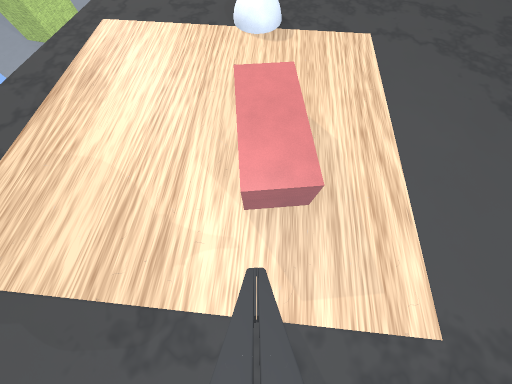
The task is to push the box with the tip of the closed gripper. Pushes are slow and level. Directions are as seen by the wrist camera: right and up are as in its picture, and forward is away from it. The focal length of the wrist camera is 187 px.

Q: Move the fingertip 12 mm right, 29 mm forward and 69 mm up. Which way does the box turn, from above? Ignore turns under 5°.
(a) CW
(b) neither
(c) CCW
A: b

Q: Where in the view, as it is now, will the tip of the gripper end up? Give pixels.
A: (271, 163)
